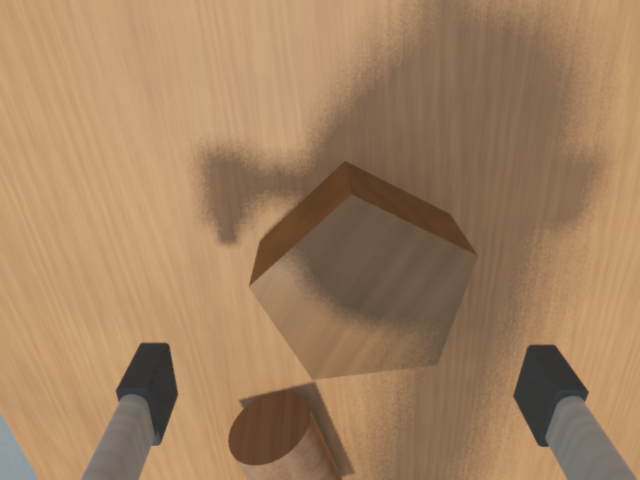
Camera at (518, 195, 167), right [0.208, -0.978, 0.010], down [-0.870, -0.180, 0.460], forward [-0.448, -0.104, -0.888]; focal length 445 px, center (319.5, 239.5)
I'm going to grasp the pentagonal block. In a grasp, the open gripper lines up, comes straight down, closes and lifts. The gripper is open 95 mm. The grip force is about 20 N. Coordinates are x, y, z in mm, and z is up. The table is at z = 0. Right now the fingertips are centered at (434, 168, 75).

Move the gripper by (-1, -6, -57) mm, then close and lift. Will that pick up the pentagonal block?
Yes

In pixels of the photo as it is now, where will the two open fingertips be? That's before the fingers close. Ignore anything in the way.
(232, 269) and (474, 271)

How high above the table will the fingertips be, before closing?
18 mm
